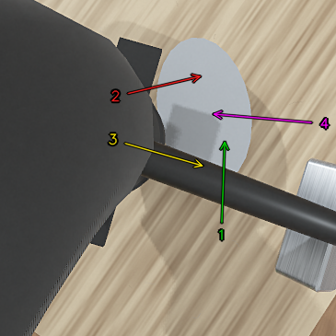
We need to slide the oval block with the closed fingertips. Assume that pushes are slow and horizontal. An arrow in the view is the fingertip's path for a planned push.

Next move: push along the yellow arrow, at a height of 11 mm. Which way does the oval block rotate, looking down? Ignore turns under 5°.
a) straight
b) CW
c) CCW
c

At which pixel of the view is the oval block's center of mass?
[203, 112]
